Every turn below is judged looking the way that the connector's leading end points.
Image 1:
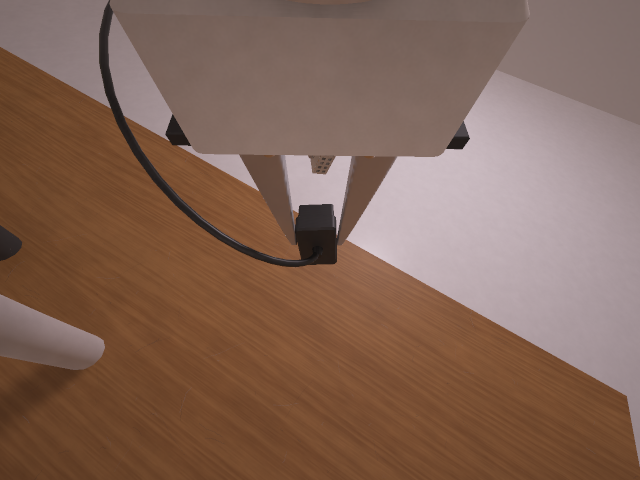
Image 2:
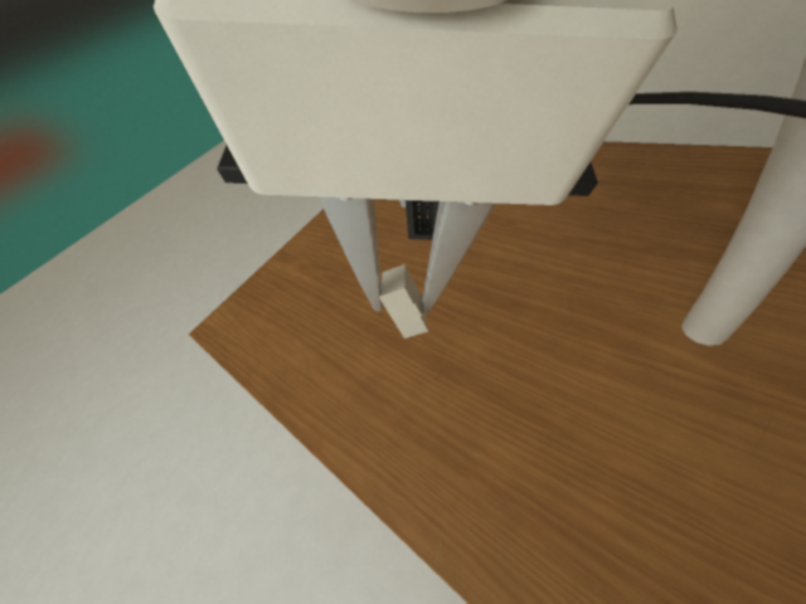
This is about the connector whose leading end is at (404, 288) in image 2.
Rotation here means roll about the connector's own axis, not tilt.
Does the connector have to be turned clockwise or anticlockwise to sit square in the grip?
clockwise
